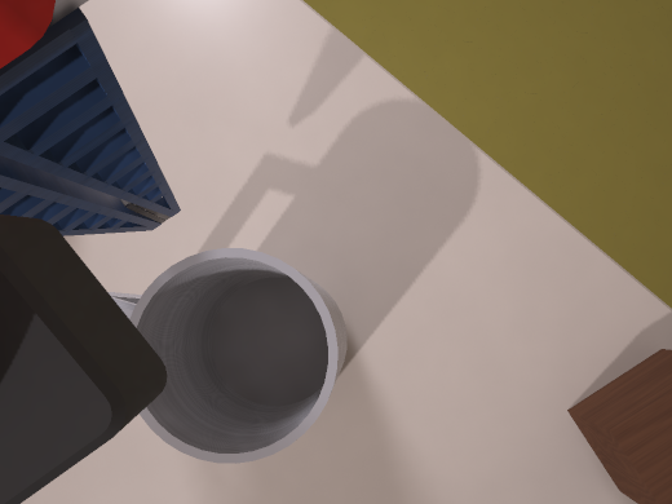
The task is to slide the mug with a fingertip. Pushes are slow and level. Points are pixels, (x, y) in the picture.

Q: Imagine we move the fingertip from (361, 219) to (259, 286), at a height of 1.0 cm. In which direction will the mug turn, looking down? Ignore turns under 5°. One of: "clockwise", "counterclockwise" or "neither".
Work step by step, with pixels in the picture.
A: In the picture, it goes mostly left.
The center of mass is at (249, 341). Projected to the push's height, it's at (263, 338).
The push's line passes above the center of mass.
Pushing left, above the center of mass, turns it counterclockwise.
Answer: counterclockwise
